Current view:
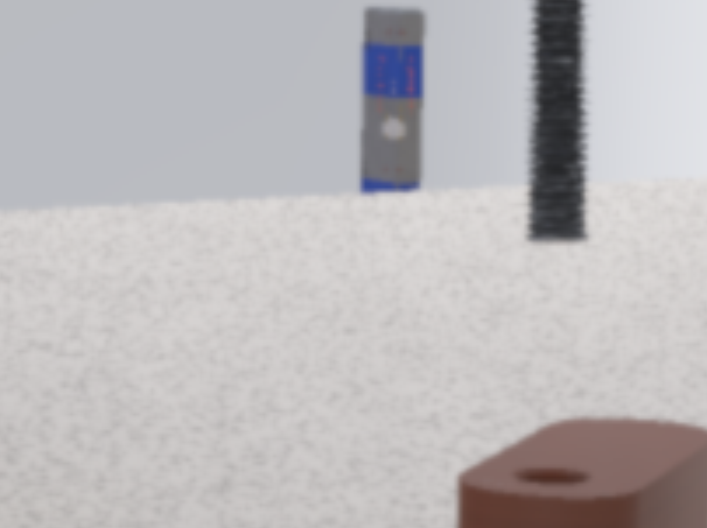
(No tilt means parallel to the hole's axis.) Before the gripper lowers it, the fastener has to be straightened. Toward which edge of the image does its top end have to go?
Right
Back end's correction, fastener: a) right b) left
a
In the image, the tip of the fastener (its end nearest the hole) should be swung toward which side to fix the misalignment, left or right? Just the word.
left
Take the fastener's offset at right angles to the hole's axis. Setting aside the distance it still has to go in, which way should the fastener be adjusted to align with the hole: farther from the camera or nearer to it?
Nearer
